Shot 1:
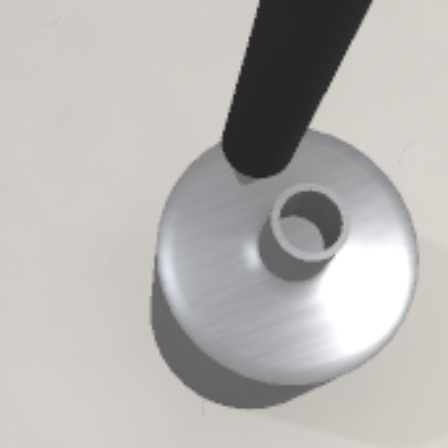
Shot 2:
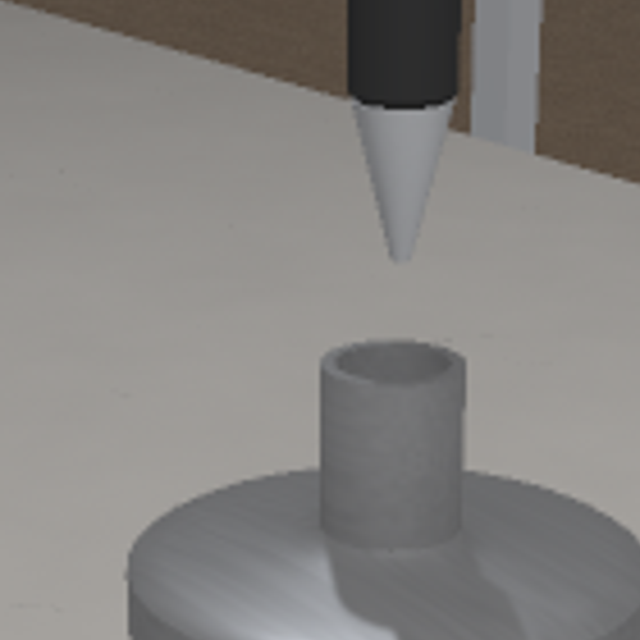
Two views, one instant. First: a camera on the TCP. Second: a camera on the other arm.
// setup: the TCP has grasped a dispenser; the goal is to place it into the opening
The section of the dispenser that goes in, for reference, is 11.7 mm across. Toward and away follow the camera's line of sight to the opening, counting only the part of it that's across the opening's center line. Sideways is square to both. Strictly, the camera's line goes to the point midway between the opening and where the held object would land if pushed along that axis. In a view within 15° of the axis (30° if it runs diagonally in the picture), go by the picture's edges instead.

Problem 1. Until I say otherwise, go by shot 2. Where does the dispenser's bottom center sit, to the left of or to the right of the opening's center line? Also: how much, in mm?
1 mm right
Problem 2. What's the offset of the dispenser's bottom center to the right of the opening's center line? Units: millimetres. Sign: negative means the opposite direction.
+1
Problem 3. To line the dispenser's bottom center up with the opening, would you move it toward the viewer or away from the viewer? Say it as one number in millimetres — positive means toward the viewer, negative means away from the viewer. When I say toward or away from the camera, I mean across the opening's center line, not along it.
+15
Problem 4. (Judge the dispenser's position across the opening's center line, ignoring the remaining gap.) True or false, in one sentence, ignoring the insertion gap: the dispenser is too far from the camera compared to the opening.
True, it is too far from the camera.
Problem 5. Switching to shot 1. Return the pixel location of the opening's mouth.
x=311, y=221
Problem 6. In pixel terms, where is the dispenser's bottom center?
x=243, y=179
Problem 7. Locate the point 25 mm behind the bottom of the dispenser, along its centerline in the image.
x=263, y=131
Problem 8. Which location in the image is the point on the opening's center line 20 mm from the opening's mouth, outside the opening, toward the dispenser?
x=332, y=189
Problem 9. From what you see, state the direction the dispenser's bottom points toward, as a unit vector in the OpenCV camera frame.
[-0.01, 0.22, 0.98]
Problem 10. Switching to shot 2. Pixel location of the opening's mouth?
x=393, y=362
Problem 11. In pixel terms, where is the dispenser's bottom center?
x=400, y=259
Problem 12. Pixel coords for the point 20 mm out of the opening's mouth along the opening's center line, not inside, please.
x=396, y=181
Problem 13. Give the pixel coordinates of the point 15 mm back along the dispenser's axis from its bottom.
x=402, y=128
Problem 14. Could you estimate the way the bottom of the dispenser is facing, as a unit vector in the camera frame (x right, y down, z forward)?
[0.00, 0.89, 0.46]
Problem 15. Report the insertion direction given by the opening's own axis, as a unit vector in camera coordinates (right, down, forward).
[-0.01, 0.89, 0.45]
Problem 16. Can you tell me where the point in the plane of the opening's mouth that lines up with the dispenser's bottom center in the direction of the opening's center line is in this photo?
x=399, y=321
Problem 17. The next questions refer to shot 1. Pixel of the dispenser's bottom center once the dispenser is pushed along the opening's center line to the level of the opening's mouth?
x=239, y=191
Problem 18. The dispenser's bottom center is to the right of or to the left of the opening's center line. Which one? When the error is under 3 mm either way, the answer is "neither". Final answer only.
left
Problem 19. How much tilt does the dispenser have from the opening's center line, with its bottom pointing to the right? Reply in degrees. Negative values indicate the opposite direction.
-1
